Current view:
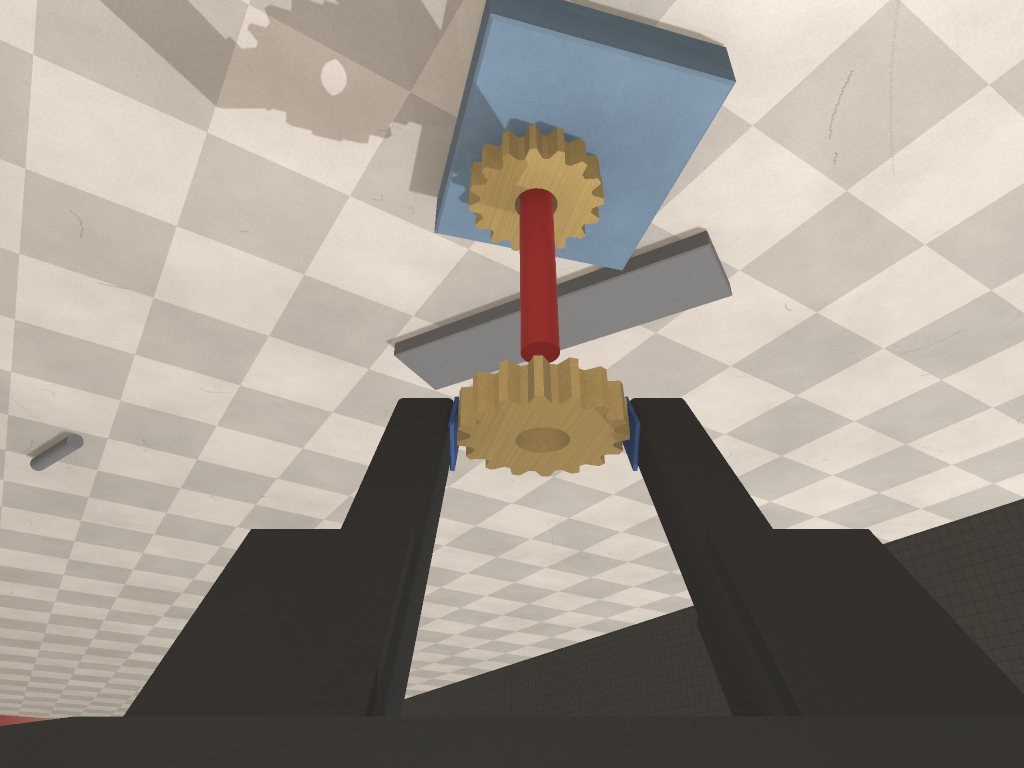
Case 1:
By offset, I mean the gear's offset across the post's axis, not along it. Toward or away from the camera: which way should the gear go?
Away from the camera

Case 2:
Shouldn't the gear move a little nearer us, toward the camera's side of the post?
No

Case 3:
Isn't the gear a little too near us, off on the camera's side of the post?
Yes
